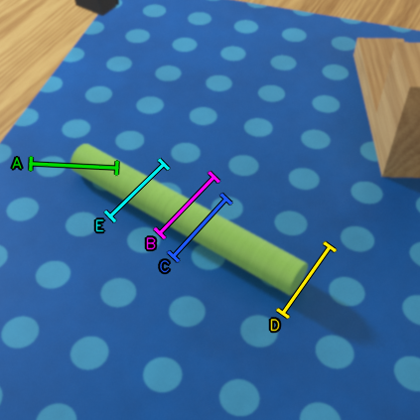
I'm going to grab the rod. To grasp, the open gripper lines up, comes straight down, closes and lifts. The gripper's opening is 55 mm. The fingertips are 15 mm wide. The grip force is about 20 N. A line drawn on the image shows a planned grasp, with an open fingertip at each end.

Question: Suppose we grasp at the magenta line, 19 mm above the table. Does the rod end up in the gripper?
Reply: No.
